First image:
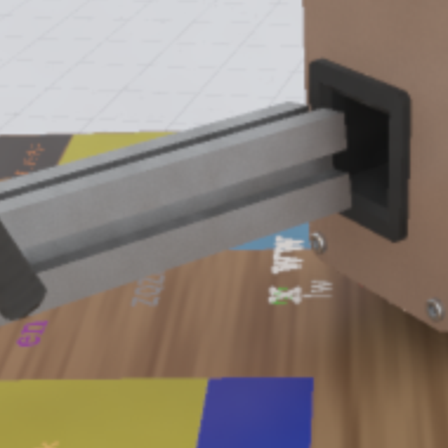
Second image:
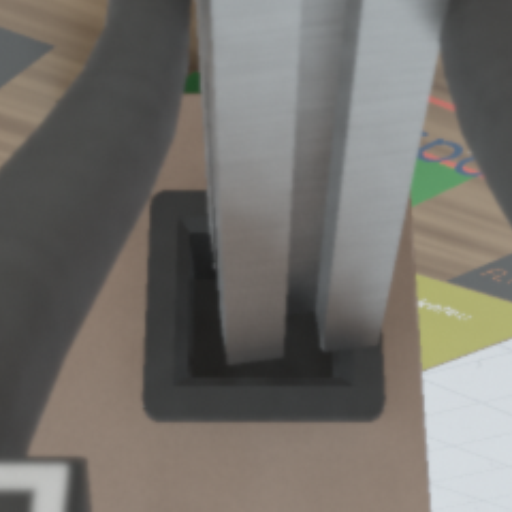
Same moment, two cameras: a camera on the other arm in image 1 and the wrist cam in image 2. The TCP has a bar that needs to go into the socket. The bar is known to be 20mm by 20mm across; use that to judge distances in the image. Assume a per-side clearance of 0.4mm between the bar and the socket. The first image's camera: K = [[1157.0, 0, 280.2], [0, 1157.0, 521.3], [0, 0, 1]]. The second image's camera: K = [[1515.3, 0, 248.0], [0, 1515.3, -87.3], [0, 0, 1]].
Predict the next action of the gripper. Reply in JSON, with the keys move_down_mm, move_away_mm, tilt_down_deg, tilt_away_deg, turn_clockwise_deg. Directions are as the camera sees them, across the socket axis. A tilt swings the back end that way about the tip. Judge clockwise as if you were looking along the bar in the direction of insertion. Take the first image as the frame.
{"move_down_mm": 1.7, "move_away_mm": -3.3, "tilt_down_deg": 0, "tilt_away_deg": 0, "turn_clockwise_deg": 8}
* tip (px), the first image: (320, 153)
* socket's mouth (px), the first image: (353, 151)
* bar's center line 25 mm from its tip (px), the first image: (223, 183)
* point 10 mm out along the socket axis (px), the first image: (316, 163)
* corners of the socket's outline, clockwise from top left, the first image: (324, 91), (384, 117), (382, 212), (326, 183)
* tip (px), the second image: (291, 282)
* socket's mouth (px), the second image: (263, 298)
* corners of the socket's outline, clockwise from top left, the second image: (190, 227), (335, 227), (340, 373), (186, 373)
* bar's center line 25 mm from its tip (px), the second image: (295, 207)
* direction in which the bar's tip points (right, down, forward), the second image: [0.00, 0.56, 0.83]
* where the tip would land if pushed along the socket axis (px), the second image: (290, 298)
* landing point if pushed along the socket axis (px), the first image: (343, 146)
